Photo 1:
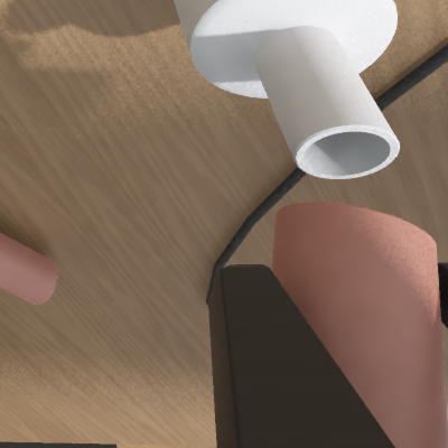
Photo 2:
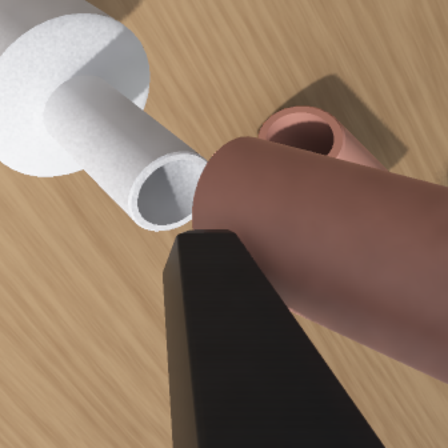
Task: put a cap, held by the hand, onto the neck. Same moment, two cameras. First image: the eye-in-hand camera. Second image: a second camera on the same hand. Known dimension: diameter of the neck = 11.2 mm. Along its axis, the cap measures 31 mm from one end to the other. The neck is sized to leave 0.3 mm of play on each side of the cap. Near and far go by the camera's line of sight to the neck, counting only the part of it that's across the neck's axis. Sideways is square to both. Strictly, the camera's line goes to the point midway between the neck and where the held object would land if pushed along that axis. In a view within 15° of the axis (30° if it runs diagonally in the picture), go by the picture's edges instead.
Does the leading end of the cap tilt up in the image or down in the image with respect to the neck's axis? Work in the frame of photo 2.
Down
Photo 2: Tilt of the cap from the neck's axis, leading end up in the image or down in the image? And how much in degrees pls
Down, 21 deg
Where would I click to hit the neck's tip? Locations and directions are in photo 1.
(345, 154)
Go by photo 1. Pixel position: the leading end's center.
(350, 229)
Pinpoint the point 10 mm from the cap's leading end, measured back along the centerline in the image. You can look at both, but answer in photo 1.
(349, 312)
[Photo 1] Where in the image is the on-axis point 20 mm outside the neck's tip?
(425, 313)
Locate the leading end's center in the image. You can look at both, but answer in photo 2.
(239, 207)
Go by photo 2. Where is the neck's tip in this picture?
(172, 193)
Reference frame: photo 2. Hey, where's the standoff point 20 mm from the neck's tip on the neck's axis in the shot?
(329, 333)
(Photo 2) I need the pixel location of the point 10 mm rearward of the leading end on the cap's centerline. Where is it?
(349, 246)
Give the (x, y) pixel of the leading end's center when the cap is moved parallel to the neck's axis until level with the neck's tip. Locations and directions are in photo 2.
(182, 161)
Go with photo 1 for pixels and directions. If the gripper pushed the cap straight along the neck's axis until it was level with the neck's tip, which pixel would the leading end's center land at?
(324, 173)
